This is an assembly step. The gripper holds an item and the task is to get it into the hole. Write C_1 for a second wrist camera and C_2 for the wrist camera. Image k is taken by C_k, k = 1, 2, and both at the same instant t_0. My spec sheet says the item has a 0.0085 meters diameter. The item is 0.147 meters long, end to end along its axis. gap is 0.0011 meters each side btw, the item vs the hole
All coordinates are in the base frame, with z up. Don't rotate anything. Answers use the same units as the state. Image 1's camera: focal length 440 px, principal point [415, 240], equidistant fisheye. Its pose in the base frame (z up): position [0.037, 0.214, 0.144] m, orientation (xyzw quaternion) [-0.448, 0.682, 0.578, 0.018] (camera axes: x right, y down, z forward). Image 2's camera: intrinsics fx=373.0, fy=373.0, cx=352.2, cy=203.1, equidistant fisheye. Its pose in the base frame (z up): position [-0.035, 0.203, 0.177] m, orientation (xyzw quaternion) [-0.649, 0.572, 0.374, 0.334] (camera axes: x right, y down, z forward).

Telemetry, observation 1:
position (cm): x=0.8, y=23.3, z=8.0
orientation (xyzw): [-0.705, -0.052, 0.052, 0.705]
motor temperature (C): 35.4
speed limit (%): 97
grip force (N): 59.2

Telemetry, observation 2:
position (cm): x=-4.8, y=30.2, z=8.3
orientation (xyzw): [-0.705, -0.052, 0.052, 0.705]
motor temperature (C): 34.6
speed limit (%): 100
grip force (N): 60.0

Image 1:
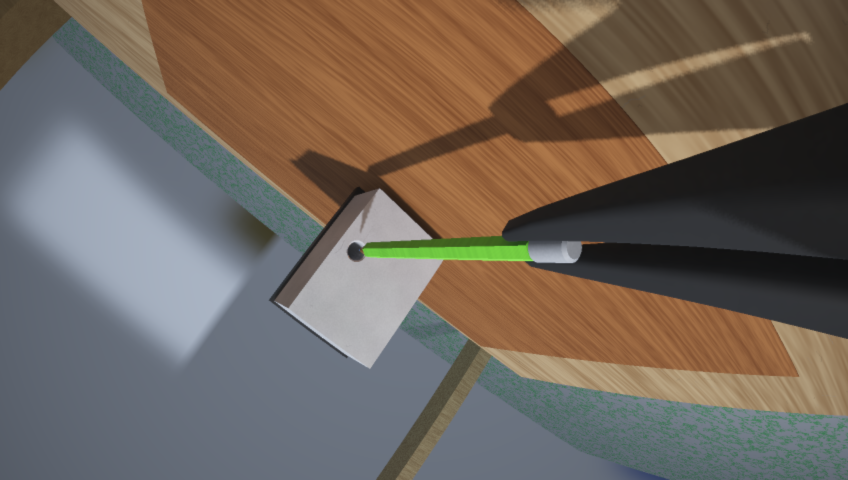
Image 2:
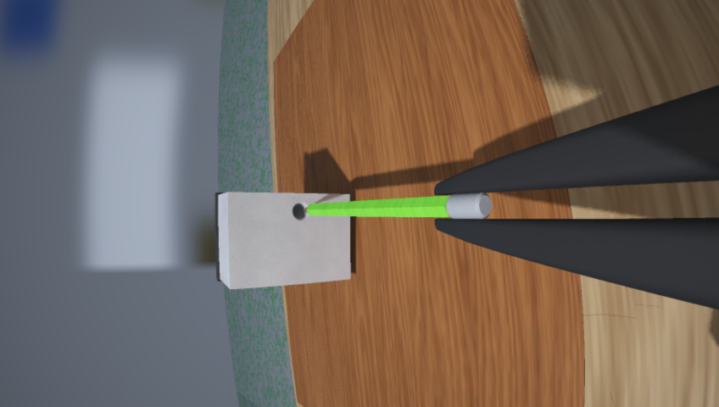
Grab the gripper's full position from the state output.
x=-4.8, y=30.2, z=8.3
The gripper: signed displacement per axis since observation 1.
x=-5.6, y=6.9, z=0.3
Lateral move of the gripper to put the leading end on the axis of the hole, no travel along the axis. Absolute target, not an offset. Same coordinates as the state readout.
x=-4.9, y=30.2, z=8.3
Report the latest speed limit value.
100%
